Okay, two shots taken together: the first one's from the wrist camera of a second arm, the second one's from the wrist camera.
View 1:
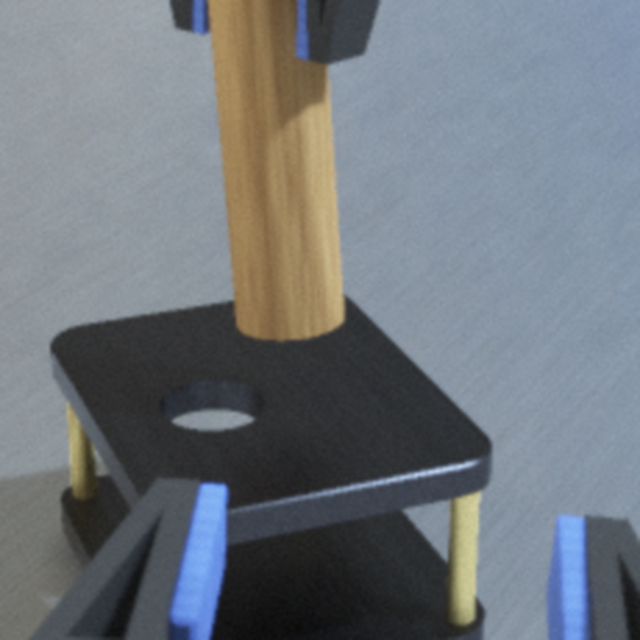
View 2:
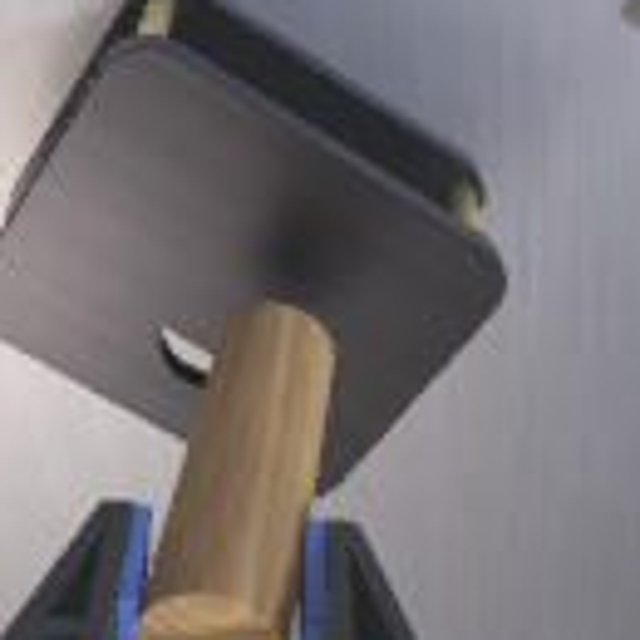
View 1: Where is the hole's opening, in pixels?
(212, 404)
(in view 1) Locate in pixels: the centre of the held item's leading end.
(290, 319)
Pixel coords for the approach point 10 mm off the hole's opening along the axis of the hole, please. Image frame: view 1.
(211, 353)
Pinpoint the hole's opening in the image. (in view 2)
(213, 344)
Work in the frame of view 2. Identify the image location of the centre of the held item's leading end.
(275, 354)
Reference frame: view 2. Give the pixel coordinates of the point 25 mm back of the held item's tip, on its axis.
(255, 442)
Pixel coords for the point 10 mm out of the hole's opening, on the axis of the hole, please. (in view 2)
(209, 375)
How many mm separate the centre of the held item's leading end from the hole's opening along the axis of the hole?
16.4 mm
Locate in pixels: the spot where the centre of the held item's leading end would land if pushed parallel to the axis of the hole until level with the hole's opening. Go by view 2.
(277, 304)
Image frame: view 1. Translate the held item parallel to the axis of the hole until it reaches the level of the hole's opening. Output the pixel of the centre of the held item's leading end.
(290, 403)
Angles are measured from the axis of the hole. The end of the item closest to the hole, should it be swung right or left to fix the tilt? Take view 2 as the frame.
It should be swung left.
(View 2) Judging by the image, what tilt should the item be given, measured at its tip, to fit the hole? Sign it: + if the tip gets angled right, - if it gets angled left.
-5°
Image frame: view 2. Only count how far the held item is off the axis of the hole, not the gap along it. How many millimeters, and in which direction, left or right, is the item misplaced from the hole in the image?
10.5 mm, right
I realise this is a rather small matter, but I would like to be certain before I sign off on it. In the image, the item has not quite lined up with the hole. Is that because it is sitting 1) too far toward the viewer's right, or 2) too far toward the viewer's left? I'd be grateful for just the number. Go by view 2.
1
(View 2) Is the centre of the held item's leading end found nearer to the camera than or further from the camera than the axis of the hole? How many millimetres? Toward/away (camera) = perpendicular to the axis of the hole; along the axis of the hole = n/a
9.0 mm nearer
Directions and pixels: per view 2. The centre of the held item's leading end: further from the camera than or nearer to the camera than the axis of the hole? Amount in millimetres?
9.0 mm nearer
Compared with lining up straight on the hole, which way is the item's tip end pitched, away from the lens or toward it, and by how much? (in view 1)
Toward the lens, 4°
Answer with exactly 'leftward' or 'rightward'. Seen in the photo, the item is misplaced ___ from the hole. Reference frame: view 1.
rightward
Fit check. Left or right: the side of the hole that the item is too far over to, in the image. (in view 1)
Right
